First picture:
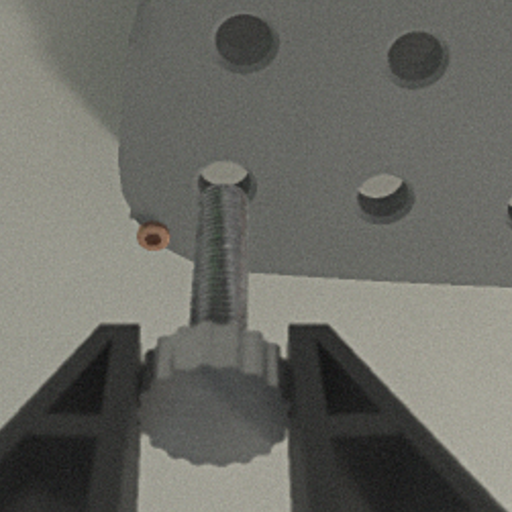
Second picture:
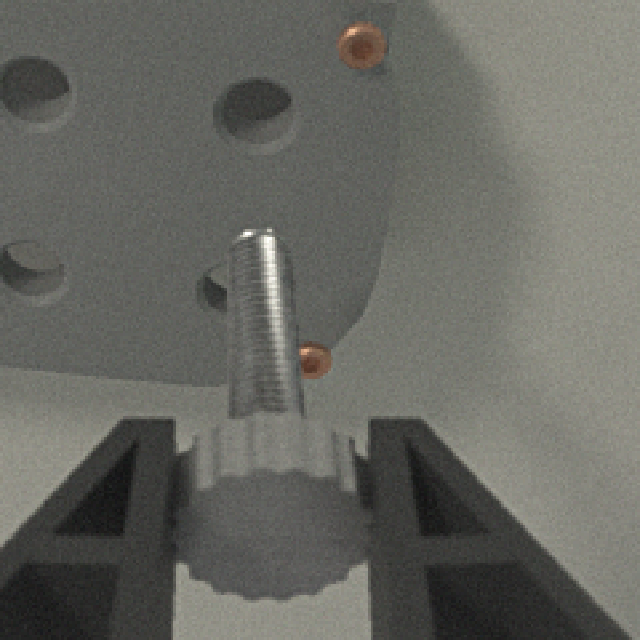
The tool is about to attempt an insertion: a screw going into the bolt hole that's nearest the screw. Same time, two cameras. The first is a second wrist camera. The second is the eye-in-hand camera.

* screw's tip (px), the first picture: (223, 202)
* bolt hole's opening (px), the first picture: (224, 187)
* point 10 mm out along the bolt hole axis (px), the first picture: (225, 233)
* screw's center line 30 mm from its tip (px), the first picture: (215, 388)
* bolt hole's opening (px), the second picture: (257, 116)
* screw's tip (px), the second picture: (259, 254)
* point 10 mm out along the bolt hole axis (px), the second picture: (256, 173)
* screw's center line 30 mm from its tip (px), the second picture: (270, 498)
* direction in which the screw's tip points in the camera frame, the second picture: [-0.04, -0.45, 0.89]
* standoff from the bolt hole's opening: 12.8 mm
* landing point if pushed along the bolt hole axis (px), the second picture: (260, 177)
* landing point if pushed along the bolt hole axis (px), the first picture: (223, 143)

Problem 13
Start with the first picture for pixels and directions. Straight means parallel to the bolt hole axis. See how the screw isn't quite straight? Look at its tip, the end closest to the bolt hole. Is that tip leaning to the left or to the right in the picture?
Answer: Right

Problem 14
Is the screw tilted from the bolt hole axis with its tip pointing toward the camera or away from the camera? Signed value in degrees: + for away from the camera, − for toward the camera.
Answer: 0

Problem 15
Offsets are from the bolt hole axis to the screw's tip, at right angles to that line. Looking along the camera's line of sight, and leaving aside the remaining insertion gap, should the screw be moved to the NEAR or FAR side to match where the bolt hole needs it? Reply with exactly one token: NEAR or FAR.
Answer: FAR

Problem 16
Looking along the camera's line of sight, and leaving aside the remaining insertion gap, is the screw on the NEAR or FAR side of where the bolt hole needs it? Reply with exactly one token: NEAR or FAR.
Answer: NEAR

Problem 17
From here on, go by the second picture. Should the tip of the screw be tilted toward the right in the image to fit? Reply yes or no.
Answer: yes

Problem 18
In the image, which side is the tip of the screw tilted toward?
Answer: Left
